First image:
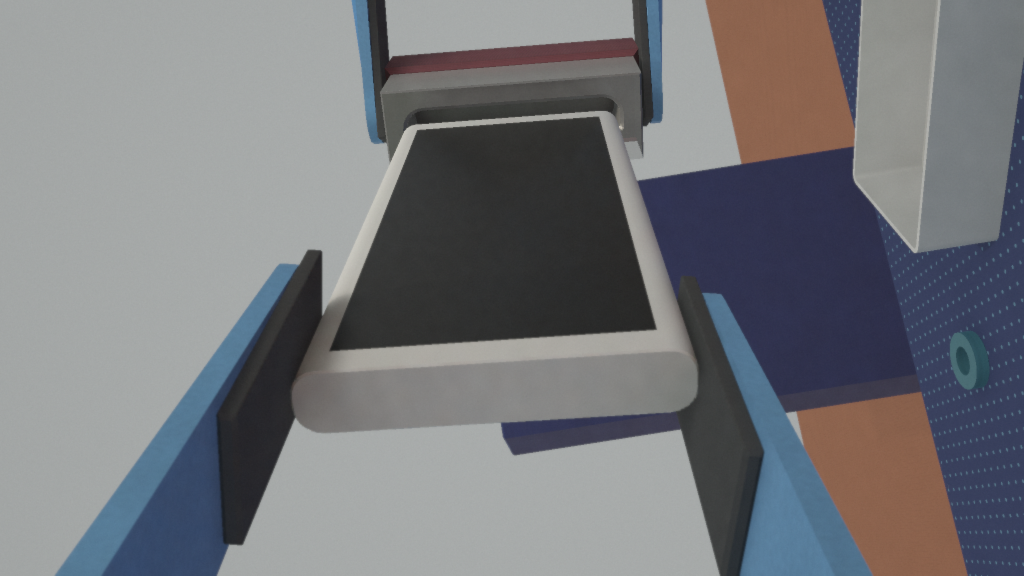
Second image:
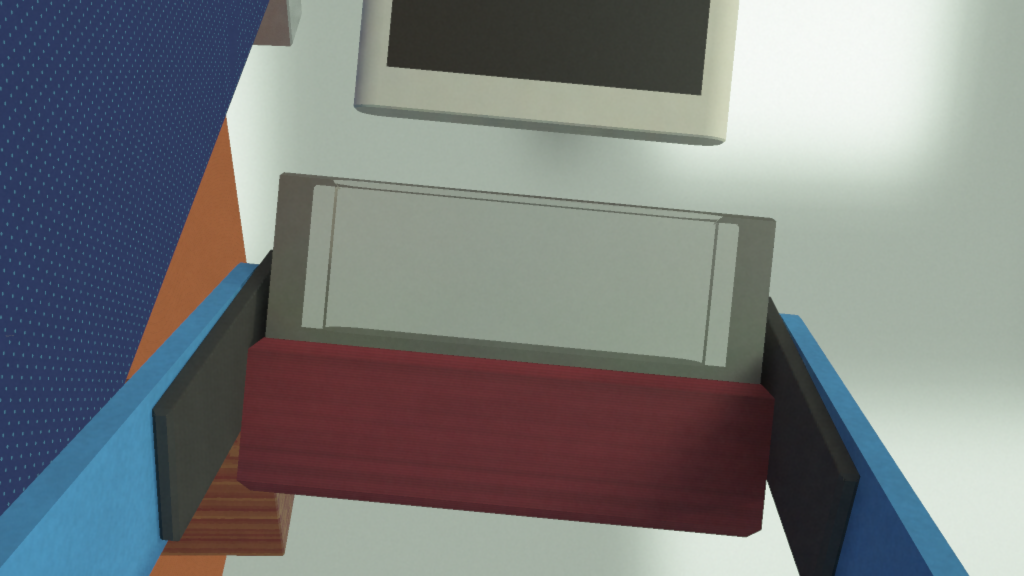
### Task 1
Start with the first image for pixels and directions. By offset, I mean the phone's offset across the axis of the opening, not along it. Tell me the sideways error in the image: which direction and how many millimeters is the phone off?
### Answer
Left, 0.6 mm

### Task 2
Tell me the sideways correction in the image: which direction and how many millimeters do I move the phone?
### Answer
Right, 0.6 mm

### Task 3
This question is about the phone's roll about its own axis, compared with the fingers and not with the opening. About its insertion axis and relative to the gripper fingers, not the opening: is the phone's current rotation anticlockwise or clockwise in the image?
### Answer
anticlockwise
